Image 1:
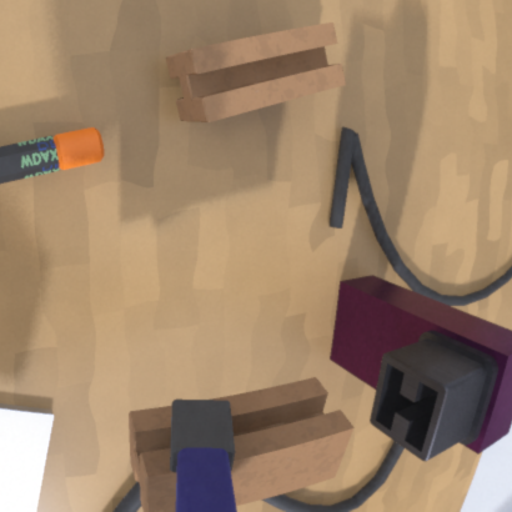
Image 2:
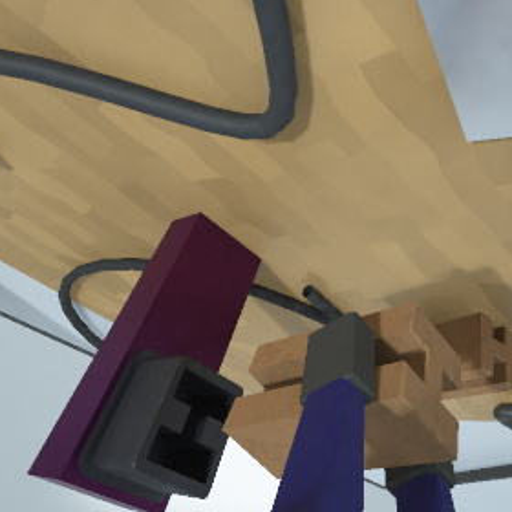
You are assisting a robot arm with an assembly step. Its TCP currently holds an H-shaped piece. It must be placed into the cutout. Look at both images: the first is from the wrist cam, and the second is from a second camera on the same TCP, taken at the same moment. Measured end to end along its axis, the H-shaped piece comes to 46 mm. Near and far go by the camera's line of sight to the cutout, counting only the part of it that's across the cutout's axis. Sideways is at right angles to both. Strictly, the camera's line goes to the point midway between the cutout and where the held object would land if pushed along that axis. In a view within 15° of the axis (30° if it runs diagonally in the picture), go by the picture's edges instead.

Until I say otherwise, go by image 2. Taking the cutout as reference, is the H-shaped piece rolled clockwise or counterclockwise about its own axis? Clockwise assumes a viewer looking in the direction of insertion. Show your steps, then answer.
Across its leading end, its midline runs from (249, 452) to (280, 371)
Matched to the cutout, that would run from (255, 456) to (275, 367)
So it's rolled about 12° clockwise
Final answer: clockwise
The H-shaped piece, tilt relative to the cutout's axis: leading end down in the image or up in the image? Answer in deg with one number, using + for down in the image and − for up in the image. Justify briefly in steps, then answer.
Leading end at (266, 409)
30 mm back along its center line: (369, 388)
If it were straight, that would be at (370, 411)
The difference has a component of 22.5 px up in the image
At about 6.06 px/mm, that's 22.5 / 6.06 = 3.7 mm
Its tail end leans asin(3.7 / 30) = 7° that way, so its leading end points down in the image
Final answer: +7
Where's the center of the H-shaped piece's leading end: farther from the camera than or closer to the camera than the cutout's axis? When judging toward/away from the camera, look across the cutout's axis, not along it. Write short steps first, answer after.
Image 2: leading end at (266, 409), cutout at (195, 424)
Image 1: leading end at (327, 427), cutout at (404, 407)
Let g be the gap along the axis, d the offset away from image 2's camera, and s the offset downward in image 2
s ≈ -3.4 mm
In image 2 it looks 15.0 mm out along the axis: 0.6 g + 0.8 d + 0.02 s = 15.0
In image 1 it looks 18.9 mm out along the axis: 0.73 g - 0.33 d - 0.59 s = 18.9
Solving: g = 23.6 mm, d = 1.1 mm
Final answer: farther
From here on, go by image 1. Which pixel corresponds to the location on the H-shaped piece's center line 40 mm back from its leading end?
(163, 464)
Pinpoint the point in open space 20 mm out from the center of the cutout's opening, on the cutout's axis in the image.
(347, 431)
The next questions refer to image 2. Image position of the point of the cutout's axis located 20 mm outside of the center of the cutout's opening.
(249, 427)
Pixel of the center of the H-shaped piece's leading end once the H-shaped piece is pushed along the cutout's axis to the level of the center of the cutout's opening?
(202, 407)
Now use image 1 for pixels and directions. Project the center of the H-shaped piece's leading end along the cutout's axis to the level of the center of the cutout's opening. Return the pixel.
(395, 401)
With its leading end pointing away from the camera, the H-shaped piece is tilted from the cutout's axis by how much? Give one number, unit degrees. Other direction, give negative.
-7
